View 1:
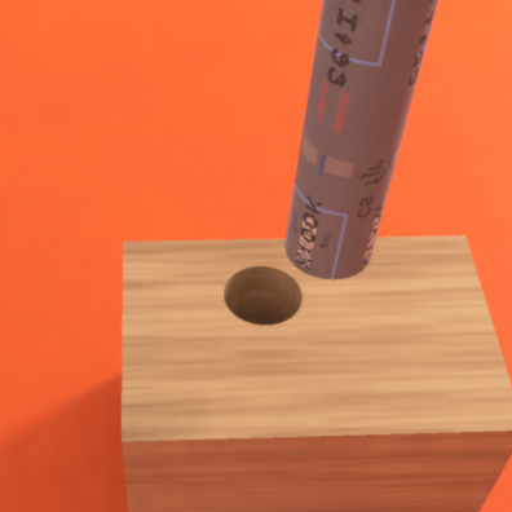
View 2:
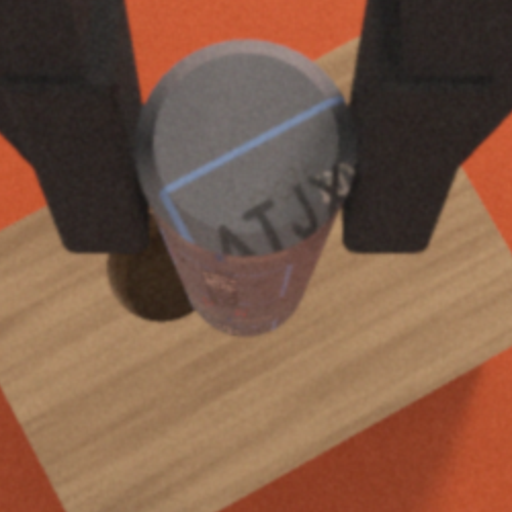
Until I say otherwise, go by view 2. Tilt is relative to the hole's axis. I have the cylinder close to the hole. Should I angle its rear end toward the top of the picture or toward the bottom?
Bottom
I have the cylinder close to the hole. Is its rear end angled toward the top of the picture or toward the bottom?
Top
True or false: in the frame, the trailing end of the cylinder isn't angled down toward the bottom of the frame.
True
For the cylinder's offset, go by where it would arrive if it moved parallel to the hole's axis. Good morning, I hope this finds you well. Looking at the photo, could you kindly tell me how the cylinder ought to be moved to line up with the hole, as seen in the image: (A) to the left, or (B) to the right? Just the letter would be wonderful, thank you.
A
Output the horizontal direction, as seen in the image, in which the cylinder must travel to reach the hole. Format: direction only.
left
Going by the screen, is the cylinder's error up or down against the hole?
The error is down on the screen.
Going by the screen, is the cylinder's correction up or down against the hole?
The correction is up on the screen.
